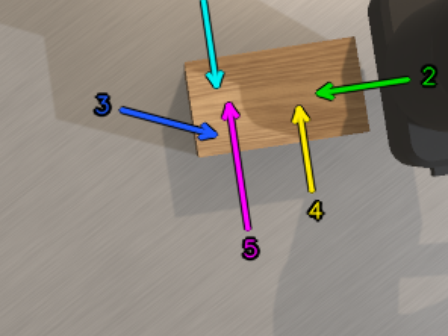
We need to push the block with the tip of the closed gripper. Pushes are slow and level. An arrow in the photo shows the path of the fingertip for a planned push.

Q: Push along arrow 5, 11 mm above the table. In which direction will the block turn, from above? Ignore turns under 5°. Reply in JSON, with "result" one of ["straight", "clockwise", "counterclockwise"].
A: {"result": "clockwise"}
